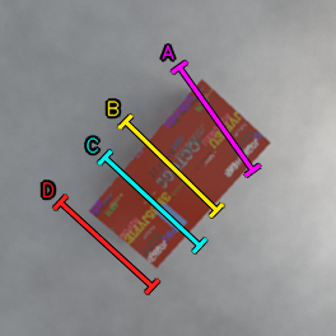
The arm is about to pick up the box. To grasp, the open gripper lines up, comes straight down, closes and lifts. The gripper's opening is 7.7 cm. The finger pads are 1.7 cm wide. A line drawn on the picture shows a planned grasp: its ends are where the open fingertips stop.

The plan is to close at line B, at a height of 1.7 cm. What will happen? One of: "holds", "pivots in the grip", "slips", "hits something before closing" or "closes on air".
holds
